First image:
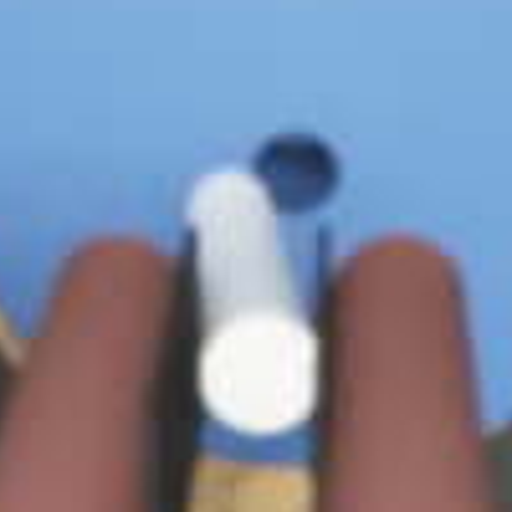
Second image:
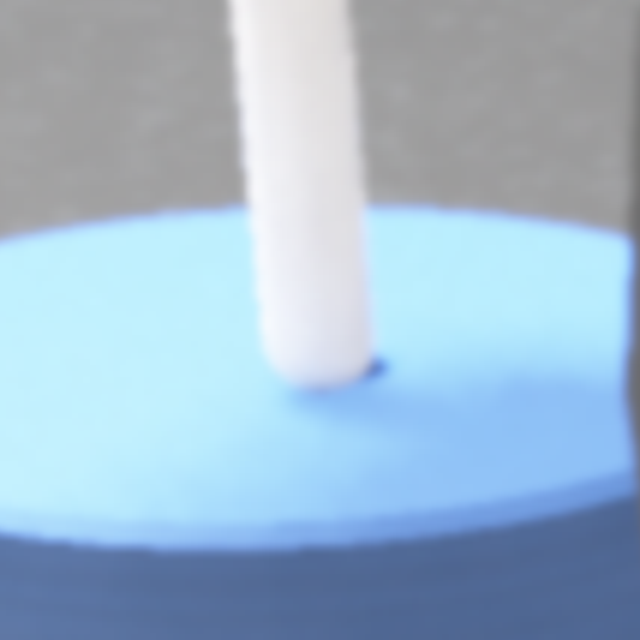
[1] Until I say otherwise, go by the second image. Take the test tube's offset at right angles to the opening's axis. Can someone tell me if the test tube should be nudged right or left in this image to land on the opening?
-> It should be nudged right.

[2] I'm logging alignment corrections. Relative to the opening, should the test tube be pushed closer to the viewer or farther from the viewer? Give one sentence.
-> It should be pushed farther from the viewer.

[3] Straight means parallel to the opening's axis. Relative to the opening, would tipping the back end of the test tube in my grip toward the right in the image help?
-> Yes

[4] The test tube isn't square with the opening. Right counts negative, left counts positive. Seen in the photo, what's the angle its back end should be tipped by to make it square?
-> -3°

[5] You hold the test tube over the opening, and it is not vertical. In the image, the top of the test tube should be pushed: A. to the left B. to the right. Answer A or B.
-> B

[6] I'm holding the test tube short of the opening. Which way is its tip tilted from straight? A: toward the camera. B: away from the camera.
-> A

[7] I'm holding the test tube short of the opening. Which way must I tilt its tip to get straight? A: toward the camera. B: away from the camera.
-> B
